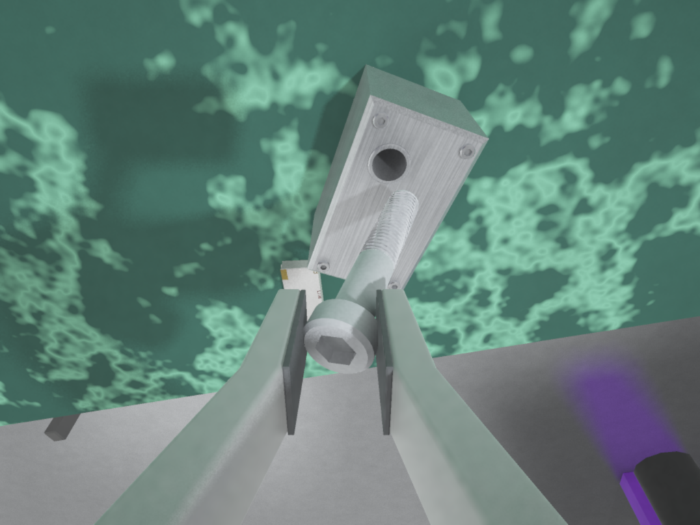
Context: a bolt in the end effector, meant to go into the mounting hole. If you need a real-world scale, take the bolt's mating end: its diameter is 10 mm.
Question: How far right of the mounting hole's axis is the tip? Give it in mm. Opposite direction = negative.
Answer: 2.1
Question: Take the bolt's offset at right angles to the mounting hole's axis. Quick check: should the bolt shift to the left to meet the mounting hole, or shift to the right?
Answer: It should shift to the left.
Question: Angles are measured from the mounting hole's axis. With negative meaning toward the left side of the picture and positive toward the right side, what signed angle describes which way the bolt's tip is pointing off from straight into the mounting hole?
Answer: +18°
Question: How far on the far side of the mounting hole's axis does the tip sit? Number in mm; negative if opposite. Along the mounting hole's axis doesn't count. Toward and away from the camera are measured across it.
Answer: 7.4
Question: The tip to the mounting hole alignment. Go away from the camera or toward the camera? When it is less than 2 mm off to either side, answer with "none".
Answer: toward
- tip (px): (403, 203)
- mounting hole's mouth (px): (389, 165)
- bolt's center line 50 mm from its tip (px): (354, 308)
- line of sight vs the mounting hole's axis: 24 degrees
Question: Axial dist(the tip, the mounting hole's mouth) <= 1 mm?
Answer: no
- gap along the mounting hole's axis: 14.0 mm
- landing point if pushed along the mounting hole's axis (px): (399, 183)
